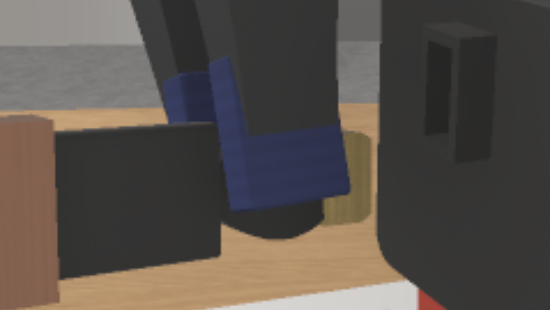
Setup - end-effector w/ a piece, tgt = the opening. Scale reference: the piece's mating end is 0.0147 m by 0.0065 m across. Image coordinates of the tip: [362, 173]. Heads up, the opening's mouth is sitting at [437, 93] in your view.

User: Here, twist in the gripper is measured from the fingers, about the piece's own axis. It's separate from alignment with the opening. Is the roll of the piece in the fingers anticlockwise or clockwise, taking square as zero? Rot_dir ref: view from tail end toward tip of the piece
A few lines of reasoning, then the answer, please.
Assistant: Across its tip, its midline runs from [362, 136] to [362, 210]
Square in the fingers, that would run from [357, 136] to [366, 211]
So it's rolled about 12° clockwise
=> Clockwise
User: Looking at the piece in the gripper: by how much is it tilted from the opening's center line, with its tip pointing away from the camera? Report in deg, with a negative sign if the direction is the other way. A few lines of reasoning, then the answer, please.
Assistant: If it were straight, the piece would be seen about 64° from end-on
It's seen about 57° from end-on
Its tail end leans 64 - 57 = 7° nearer to the camera, so its tip points further from the camera
=> 7
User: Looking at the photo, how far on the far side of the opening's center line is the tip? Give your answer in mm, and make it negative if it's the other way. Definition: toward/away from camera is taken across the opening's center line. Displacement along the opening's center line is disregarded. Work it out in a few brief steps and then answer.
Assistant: Tip at [362, 173], opening at [437, 93]
Gap along the axis ≈ 2.3 mm
Pushed straight in, it lands at [374, 171]
Its miss has a component of 73.8 px further from the camera
Scale that way ≈ 3.06 px/mm
Offset = 73.8 / 3.06 = 24.1 mm
=> 24.1
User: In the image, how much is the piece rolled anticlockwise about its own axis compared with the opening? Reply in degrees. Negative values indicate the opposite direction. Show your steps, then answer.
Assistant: Across its tip, its midline runs from [362, 136] to [362, 210]
Matched to the opening, that would run from [365, 137] to [358, 209]
So it's rolled about 10° anticlockwise
=> 10
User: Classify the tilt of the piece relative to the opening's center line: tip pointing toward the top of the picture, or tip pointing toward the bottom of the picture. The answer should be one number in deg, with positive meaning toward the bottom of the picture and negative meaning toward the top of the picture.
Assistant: 3
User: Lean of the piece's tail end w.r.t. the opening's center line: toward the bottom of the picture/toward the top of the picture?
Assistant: Up
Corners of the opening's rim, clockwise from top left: [427, 39], [452, 48], [448, 148], [424, 135]
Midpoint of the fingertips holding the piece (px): [264, 206]
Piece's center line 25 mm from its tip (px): [225, 187]
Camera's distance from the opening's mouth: 15.5 cm
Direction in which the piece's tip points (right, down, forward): [0.84, -0.06, 0.55]
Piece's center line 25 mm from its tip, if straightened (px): [219, 196]
